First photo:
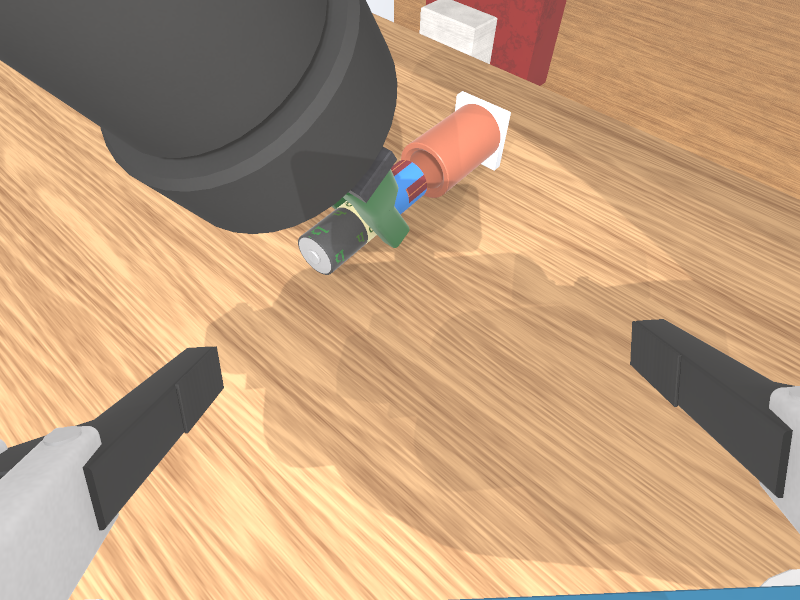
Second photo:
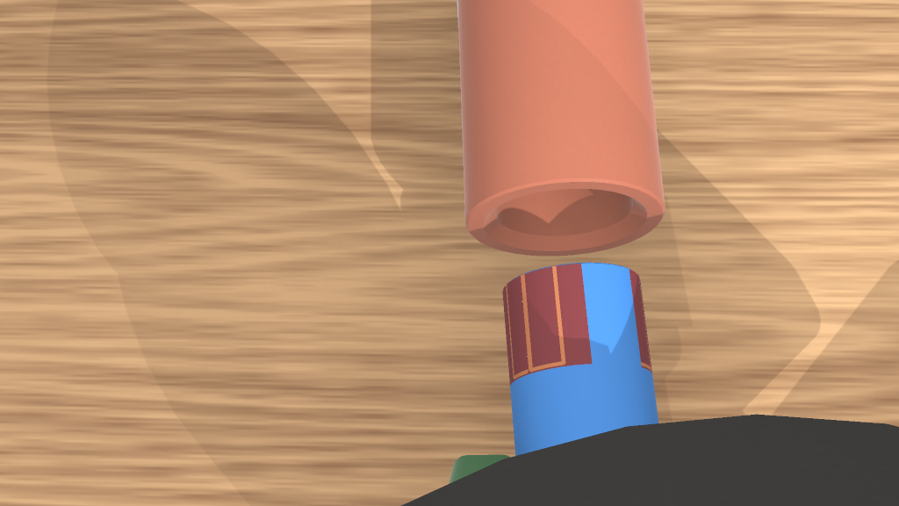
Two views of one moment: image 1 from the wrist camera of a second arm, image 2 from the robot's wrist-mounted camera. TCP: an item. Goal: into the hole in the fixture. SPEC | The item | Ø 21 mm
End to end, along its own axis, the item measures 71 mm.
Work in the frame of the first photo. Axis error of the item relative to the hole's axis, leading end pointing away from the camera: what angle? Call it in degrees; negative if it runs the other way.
+1.2

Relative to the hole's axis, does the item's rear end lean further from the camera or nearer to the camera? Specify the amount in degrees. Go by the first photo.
nearer, 1.2 degrees

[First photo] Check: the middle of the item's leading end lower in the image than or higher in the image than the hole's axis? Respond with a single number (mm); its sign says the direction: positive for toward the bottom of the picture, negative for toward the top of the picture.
-1

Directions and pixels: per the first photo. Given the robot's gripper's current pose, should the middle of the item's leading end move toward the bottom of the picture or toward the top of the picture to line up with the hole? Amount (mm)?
down, 1 mm

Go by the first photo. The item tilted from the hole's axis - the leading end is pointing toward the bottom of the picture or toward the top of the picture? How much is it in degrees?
up, 1.3 degrees

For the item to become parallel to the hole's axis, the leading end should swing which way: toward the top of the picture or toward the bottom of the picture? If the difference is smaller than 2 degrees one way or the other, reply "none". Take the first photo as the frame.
none

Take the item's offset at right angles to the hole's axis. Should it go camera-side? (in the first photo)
No.

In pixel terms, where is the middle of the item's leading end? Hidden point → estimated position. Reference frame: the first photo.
(410, 178)

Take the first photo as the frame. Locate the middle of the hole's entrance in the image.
(423, 171)

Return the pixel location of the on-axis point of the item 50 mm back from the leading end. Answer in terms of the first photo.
(345, 231)

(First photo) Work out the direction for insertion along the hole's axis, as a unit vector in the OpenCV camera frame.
[0.64, -0.59, 0.50]

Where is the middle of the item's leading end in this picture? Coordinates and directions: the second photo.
(570, 284)

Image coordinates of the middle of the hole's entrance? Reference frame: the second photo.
(564, 222)

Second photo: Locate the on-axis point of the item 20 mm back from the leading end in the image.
(584, 413)

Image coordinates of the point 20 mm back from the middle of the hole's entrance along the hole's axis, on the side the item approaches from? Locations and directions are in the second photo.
(573, 343)

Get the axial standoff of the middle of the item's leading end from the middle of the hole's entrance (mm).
11 mm

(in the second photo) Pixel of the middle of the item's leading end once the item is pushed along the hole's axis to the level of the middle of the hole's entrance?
(565, 217)

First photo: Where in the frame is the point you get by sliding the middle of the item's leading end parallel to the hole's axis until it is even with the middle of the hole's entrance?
(424, 168)
